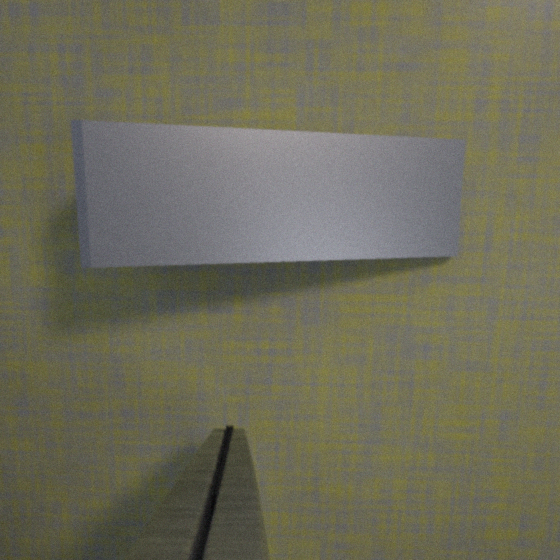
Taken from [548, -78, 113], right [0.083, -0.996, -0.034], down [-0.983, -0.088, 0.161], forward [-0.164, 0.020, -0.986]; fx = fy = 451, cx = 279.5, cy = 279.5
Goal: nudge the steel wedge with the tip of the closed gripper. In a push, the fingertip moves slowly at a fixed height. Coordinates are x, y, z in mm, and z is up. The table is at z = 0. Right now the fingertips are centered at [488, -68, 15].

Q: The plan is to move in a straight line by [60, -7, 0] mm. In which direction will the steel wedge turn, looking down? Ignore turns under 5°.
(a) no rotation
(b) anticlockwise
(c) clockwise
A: b
